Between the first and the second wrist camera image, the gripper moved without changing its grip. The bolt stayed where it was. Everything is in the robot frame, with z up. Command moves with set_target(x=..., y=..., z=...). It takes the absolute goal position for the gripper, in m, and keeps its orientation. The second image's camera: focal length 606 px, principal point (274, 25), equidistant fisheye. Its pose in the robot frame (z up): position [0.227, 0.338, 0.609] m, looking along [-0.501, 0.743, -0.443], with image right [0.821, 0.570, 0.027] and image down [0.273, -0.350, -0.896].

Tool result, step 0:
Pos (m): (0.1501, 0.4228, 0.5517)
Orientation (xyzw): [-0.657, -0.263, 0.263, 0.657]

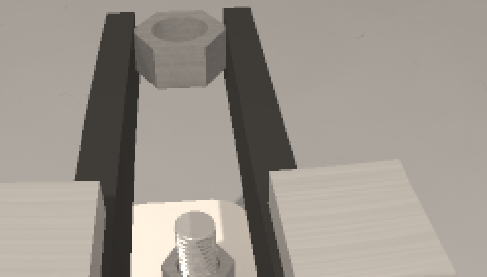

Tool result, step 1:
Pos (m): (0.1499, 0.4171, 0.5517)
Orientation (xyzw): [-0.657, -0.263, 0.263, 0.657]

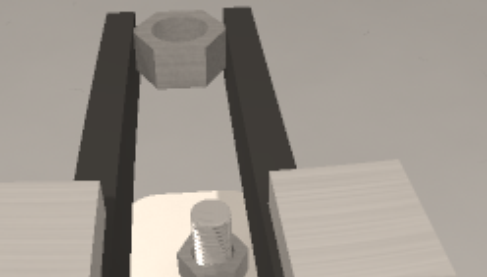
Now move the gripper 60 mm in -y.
set_target(x=0.1499, y=0.3571, z=0.5517)
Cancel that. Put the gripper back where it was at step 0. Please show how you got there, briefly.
Now at (0.1499, 0.4171, 0.5517)
Move by (0.0002, 0.0057, 0.0000)
x: 0.1499 + 0.0002 = 0.1501
y: 0.4171 + 0.0057 = 0.4228
z: 0.5517 + 0.0000 = 0.5517
Final answer: set_target(x=0.1501, y=0.4228, z=0.5517)
